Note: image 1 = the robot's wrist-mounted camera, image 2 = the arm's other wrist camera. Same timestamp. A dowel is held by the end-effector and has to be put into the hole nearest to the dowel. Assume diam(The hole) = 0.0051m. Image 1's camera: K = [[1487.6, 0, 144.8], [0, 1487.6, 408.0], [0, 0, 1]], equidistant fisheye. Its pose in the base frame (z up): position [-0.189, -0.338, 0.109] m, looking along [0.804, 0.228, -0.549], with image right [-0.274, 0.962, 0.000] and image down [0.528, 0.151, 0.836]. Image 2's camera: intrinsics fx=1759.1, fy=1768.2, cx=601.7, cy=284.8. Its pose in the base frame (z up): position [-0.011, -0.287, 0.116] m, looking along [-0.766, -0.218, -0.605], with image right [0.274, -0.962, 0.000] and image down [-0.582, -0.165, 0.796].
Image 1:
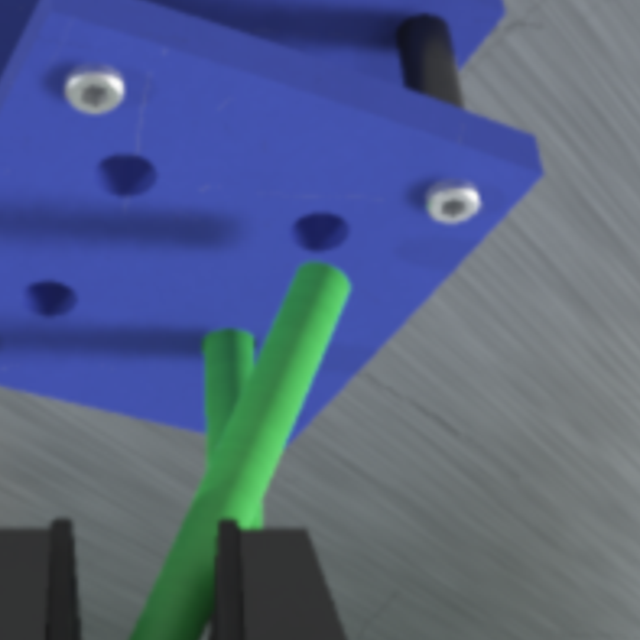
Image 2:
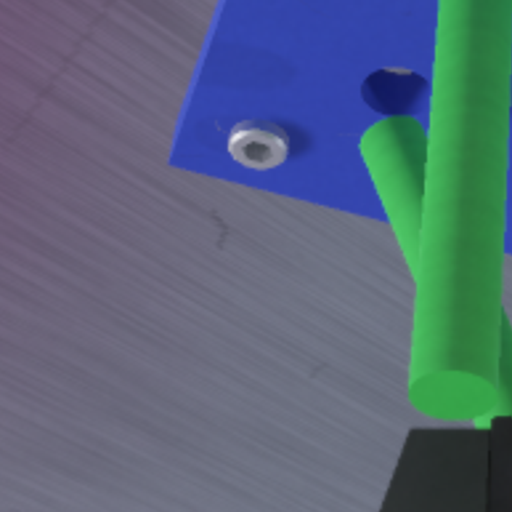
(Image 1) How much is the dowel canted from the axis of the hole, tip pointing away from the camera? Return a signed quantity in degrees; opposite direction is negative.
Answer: 6
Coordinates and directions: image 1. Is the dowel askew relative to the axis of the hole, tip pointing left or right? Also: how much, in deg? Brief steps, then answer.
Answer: Tip at [322, 281]
30 mm back along its center line: [190, 583]
If it were straight, that would be at [349, 617]
The difference has a component of 155.6 px left
At about 14.21 px/mm, that's 155.6 / 14.21 = 11.0 mm
Its tail end leans asin(11.0 / 30) = 22° that way, so its tip points right
Final answer: Right, 22°
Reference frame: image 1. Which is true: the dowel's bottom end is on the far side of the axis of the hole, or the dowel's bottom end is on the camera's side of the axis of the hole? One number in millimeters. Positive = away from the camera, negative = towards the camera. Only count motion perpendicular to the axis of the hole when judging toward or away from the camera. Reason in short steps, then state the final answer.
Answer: Image 1: tip at [322, 281], hole at [319, 232]
Image 2: tip at [391, 139], hole at [396, 92]
Let g be the gap along the axis, d the offset away from image 1's camera, and s the offset to the right in image 1
s ≈ -0.1 mm
In image 1 it looks 4.0 mm out along the axis: 0.77 g + 0.64 d = 4.0
In image 2 it looks 3.2 mm out along the axis: 0.73 g - 0.65 d + 0.21 s = 3.2
Solving: g = 4.8 mm, d = 0.5 mm
Final answer: 0.5
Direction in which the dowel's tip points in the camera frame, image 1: [0.38, -0.75, 0.54]
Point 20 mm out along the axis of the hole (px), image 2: [374, 324]
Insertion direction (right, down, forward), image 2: [0.00, -0.80, 0.60]
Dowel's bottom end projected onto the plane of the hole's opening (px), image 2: [396, 87]
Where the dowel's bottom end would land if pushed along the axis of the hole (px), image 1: [318, 236]
